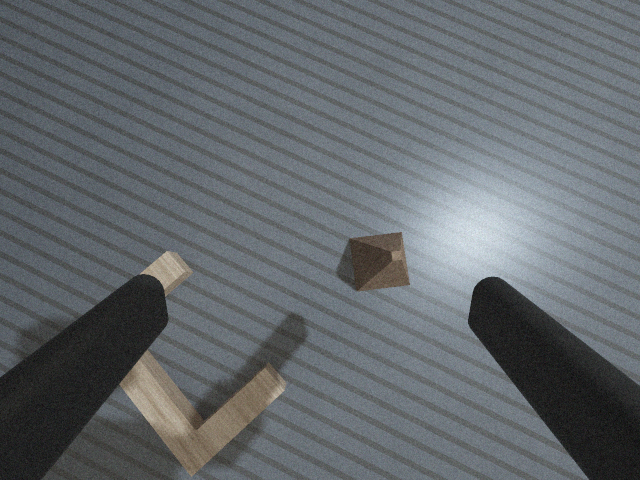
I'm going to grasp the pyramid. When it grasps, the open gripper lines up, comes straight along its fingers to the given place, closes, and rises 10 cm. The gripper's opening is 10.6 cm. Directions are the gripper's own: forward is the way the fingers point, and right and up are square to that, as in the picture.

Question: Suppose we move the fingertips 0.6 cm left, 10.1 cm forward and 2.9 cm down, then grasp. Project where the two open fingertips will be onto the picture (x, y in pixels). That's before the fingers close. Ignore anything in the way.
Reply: [231, 267] and [388, 268]

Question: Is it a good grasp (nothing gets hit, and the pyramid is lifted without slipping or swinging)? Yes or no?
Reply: No
